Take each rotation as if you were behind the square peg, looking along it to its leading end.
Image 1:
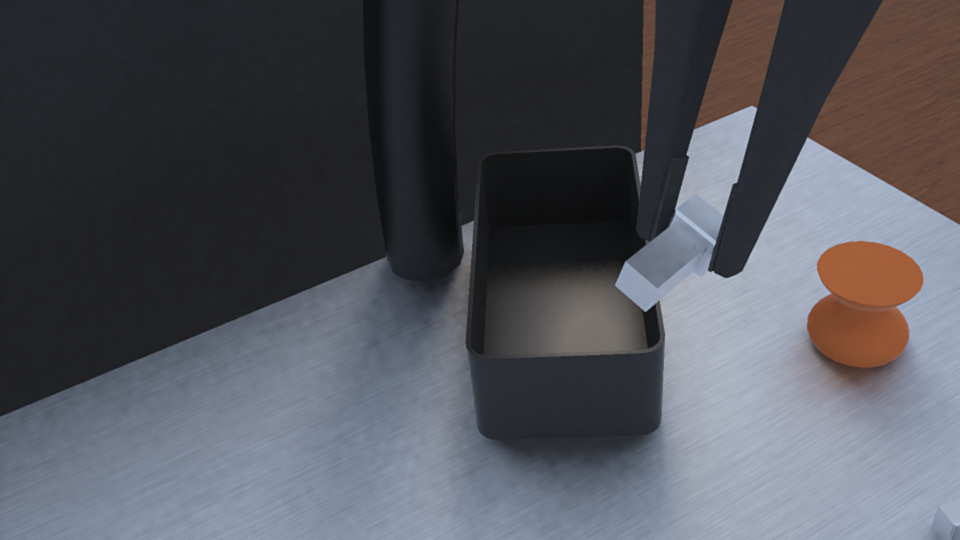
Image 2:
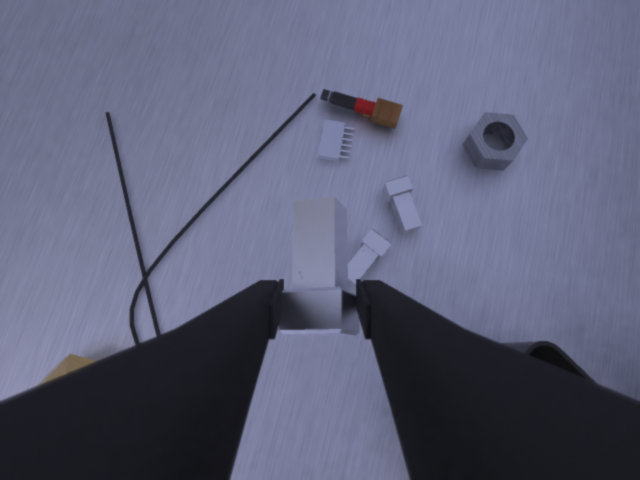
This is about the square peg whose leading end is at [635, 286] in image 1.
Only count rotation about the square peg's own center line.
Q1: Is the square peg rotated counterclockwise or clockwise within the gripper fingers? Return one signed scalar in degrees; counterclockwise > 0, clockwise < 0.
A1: 20
